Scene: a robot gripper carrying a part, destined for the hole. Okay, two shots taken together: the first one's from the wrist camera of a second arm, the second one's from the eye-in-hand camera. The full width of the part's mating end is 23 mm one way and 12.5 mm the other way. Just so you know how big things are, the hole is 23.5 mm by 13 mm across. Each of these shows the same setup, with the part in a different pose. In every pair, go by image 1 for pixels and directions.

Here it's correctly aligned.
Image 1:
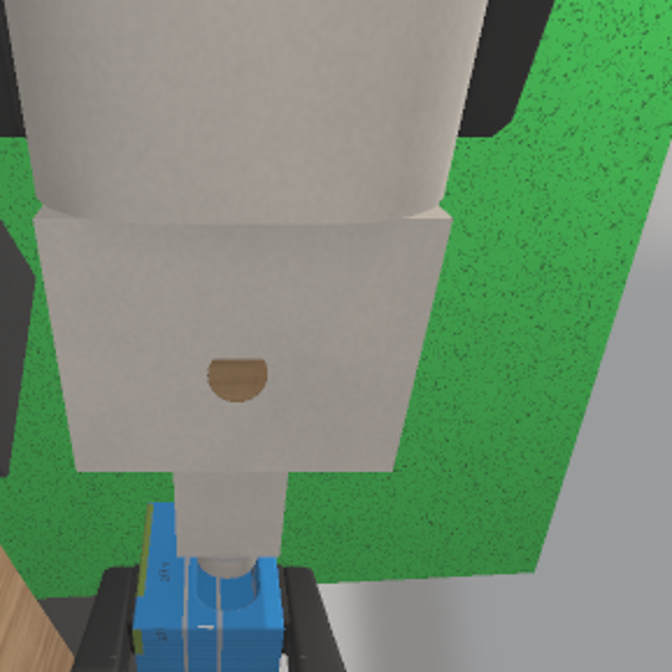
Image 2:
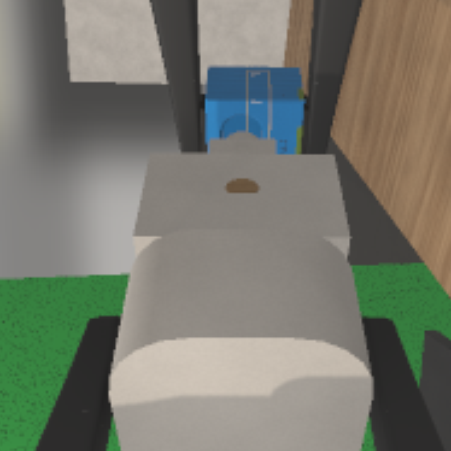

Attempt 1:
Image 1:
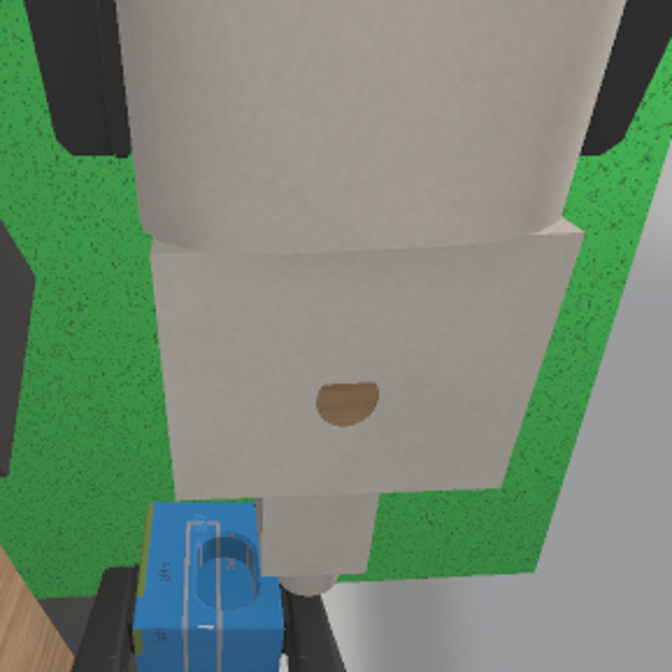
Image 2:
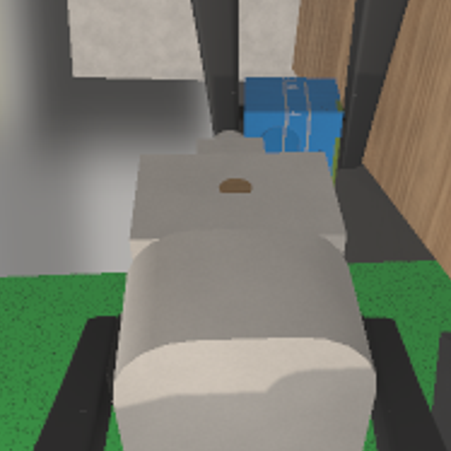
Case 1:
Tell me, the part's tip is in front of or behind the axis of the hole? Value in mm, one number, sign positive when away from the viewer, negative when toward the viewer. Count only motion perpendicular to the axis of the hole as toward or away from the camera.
-1.6

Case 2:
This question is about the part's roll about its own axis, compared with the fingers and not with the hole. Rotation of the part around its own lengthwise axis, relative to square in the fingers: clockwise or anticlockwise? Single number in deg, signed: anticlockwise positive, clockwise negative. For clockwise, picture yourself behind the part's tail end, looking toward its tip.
0

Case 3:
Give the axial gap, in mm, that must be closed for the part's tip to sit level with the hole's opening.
6.6 mm

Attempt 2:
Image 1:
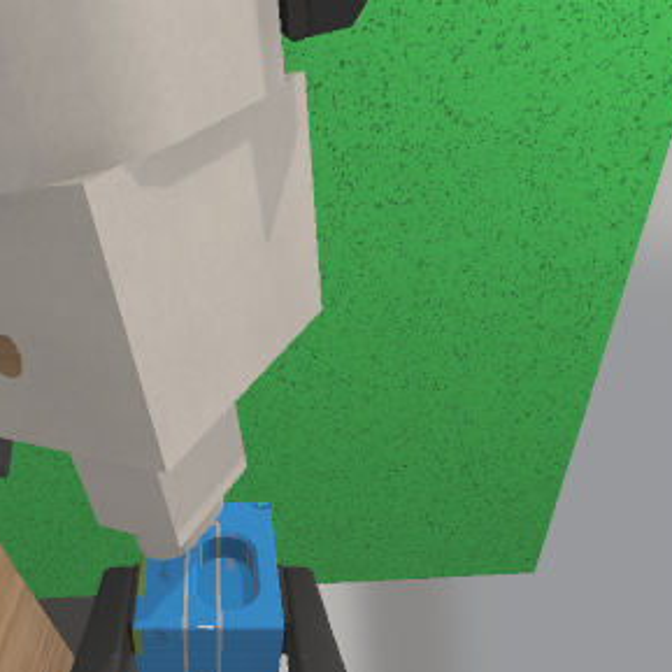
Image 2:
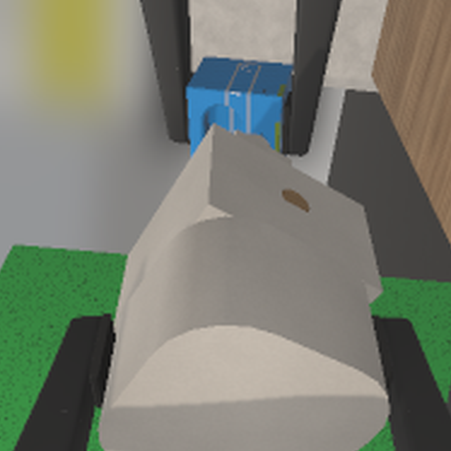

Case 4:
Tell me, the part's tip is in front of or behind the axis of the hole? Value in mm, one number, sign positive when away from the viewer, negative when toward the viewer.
-0.2

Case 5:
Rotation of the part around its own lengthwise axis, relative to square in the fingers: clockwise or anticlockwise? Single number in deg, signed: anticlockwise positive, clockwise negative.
-31

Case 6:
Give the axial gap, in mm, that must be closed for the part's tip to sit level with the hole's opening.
13.2 mm

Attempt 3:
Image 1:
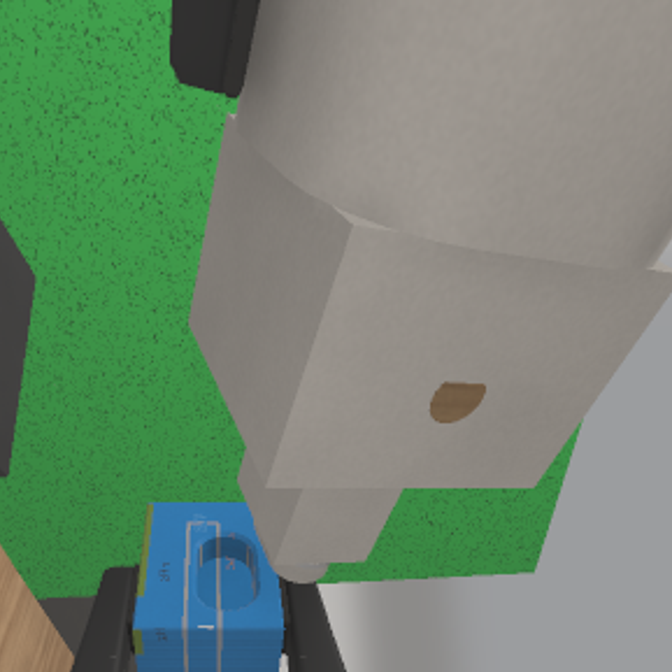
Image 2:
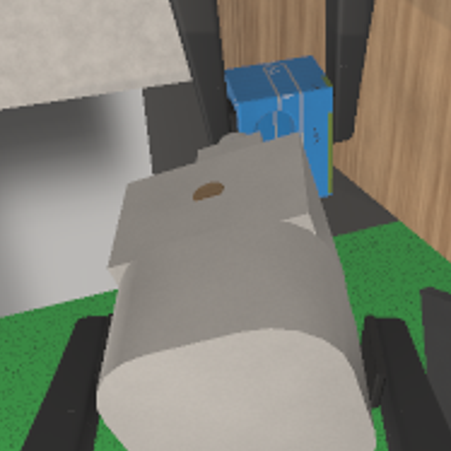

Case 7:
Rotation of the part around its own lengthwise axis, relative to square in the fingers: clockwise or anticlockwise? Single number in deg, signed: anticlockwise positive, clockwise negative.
+19

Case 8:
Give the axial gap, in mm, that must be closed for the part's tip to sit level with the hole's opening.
7.8 mm

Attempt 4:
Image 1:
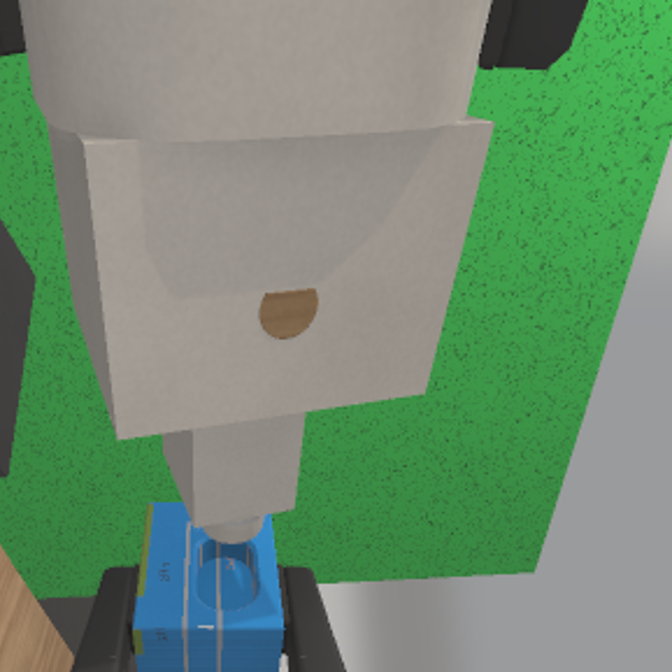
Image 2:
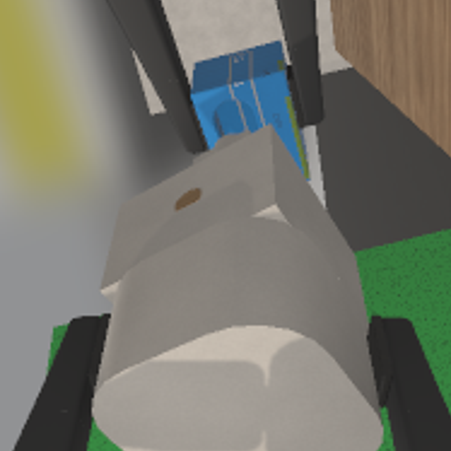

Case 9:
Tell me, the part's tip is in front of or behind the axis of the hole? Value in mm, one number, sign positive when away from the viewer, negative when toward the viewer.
+1.8

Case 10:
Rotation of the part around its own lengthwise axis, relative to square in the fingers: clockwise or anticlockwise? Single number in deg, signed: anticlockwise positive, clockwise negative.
+32

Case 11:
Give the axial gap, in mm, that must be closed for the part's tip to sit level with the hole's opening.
15.5 mm

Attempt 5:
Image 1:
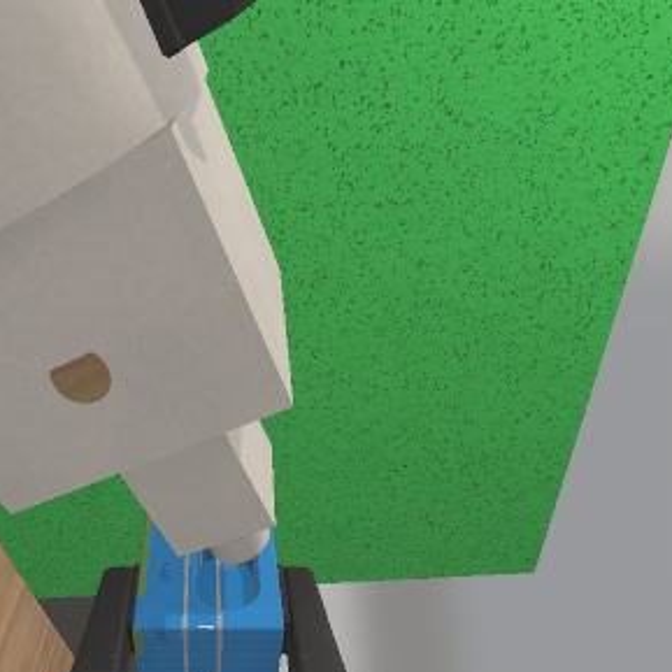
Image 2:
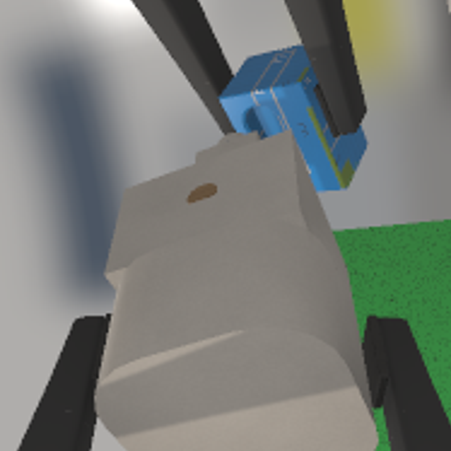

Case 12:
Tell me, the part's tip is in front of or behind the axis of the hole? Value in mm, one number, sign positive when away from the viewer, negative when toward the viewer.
-1.4

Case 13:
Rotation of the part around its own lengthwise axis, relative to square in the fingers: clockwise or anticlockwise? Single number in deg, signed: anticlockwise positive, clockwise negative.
+23

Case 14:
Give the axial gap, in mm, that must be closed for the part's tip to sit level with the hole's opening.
14.0 mm
